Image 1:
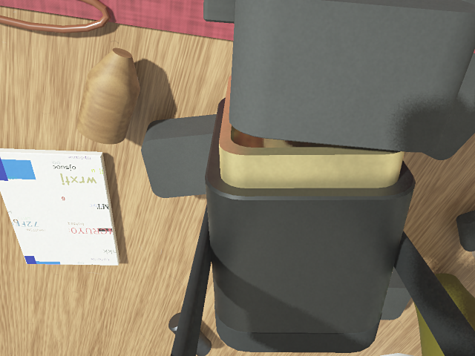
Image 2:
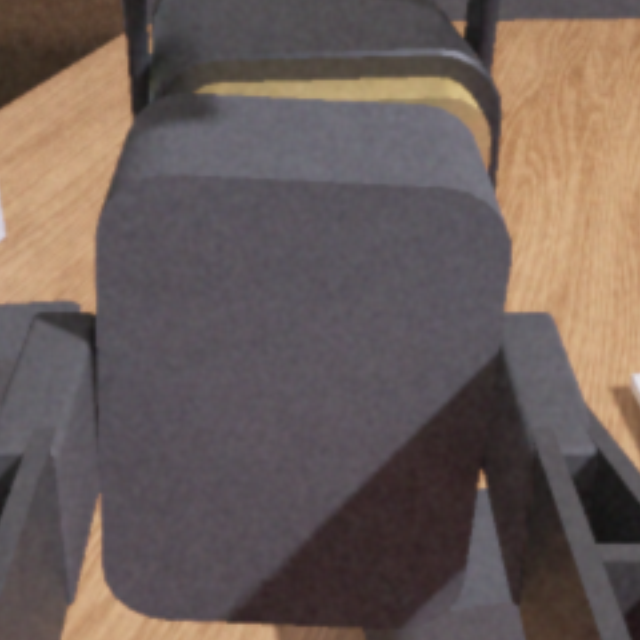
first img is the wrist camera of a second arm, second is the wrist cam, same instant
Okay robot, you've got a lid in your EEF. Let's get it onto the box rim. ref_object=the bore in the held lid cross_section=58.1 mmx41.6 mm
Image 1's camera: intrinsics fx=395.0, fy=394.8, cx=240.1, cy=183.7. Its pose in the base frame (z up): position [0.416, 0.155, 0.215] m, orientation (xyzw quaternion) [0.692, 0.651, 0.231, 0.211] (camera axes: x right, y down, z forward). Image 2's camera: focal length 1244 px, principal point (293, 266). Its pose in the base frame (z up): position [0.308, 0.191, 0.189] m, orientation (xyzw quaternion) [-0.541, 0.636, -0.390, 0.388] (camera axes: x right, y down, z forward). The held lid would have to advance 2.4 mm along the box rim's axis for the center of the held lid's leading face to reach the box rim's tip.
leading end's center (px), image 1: (321, 93)
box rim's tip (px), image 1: (300, 103)
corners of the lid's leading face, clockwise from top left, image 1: (244, 56), (381, 68), (451, 156), (224, 135)
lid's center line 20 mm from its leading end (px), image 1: (336, 13)
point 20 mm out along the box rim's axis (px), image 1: (305, 24)
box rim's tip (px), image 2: (332, 299)
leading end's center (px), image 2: (293, 314)
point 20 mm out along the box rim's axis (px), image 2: (351, 376)
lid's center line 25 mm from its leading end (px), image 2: (293, 419)
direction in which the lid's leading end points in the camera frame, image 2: [0.00, -0.46, 0.89]
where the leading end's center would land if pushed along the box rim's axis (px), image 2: (291, 306)
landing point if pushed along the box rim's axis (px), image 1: (321, 102)

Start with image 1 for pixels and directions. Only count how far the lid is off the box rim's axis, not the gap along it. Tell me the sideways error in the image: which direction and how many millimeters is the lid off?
Right, 5.4 mm

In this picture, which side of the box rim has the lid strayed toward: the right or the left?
It has strayed toward the right.

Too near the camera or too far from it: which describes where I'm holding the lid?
Too far from it.

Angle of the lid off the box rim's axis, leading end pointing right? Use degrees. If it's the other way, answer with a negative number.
-5

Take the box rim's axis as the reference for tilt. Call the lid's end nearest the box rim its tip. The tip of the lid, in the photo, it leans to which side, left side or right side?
left

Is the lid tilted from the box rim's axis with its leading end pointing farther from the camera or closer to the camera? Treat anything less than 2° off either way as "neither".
neither

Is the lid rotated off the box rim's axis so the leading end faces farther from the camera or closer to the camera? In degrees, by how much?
closer, 1°

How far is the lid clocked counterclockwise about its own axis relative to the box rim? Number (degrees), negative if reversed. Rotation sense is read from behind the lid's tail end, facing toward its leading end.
-3

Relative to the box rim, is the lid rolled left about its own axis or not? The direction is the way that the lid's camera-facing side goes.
yes

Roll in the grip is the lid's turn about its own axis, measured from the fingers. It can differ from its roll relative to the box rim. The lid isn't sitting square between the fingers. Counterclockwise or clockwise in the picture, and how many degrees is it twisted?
Clockwise, 3°

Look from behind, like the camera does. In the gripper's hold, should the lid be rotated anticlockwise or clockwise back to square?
It should be rotated anticlockwise by 3 degrees.

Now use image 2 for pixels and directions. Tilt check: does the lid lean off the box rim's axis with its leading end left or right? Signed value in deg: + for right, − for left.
+5
